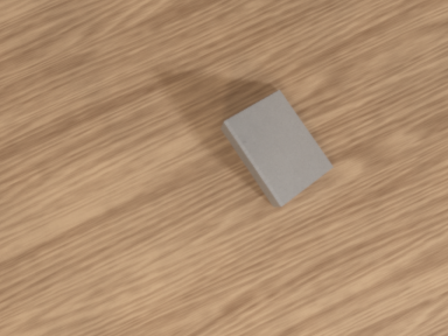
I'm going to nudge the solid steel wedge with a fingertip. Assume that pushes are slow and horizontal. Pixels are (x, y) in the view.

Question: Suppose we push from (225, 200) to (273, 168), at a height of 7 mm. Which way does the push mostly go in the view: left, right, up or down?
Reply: right

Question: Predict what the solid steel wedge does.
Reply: It slides, and turns counterclockwise by about 15° (seen from above).
